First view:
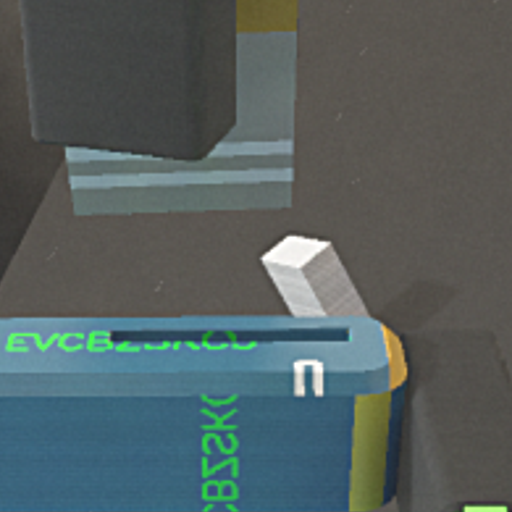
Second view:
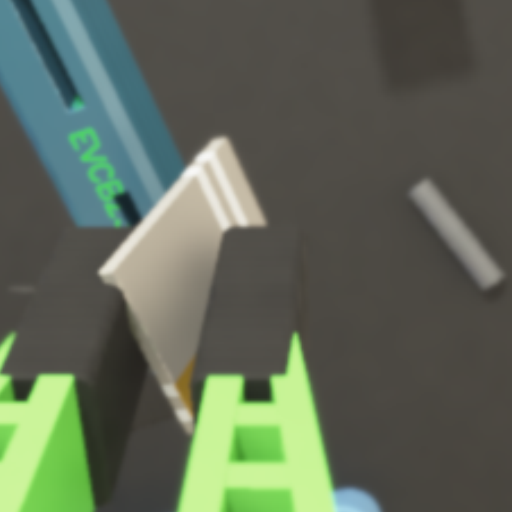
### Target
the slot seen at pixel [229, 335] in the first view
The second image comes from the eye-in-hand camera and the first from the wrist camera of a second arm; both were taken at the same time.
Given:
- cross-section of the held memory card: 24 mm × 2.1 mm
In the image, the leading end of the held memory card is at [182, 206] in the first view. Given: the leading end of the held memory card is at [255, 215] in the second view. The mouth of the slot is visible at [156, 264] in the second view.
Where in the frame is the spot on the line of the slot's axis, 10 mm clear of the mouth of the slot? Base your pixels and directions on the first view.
[229, 246]
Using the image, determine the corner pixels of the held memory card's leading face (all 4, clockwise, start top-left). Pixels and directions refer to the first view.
[75, 203], [290, 195], [291, 209], [75, 216]
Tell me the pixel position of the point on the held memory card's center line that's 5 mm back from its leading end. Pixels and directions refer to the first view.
[180, 172]
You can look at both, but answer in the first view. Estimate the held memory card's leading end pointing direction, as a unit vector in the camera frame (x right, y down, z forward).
[0.05, 0.60, 0.80]
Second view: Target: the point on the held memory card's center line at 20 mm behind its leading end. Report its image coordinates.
[194, 298]
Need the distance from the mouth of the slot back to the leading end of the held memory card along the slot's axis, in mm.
5.9
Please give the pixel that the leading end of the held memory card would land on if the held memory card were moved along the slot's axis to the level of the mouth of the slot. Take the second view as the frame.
[258, 196]
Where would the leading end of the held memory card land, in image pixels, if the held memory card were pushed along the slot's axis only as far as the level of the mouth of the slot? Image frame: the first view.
[183, 254]
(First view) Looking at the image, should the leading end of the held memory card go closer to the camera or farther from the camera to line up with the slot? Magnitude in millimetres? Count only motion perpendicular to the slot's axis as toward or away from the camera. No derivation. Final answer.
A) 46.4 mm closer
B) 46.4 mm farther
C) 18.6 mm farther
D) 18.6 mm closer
D
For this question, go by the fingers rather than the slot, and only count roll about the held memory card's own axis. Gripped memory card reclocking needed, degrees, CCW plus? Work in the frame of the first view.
-21°
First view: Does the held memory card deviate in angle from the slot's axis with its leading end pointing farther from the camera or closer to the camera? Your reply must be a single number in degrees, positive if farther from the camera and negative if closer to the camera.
19
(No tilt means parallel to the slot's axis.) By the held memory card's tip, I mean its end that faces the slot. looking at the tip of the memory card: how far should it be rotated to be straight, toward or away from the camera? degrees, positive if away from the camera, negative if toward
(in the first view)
-19°
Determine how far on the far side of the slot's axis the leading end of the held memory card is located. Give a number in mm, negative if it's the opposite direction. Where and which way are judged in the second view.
-14.9
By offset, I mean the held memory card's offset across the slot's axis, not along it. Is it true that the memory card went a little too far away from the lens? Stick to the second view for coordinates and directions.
No
